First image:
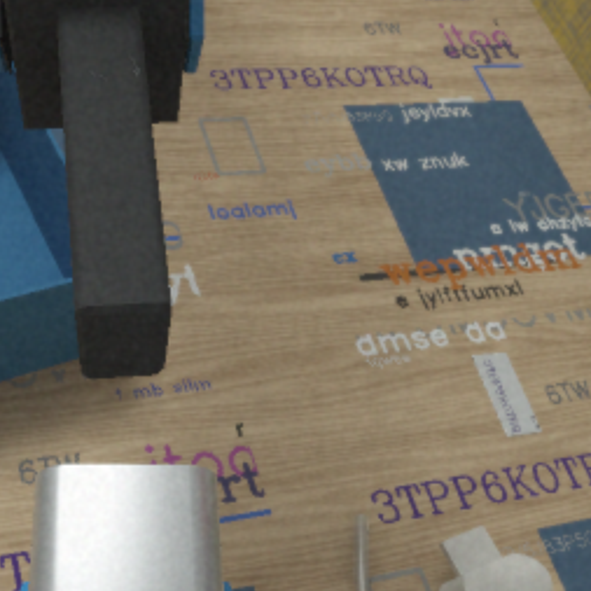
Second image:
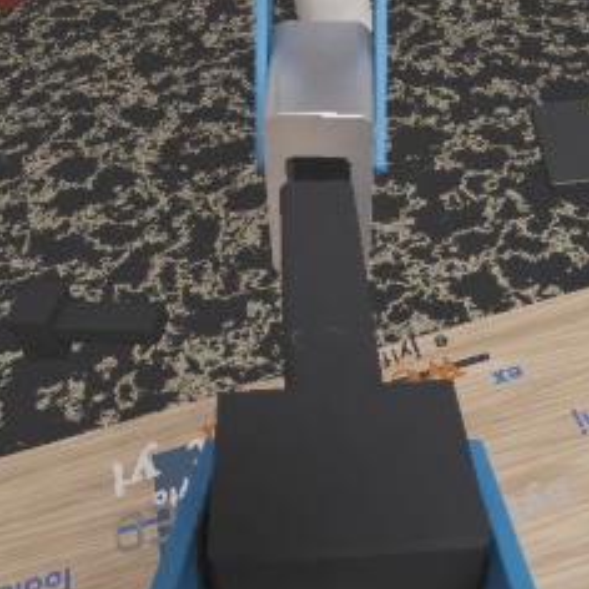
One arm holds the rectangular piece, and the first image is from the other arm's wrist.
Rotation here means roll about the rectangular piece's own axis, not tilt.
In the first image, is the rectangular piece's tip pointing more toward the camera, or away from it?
Toward
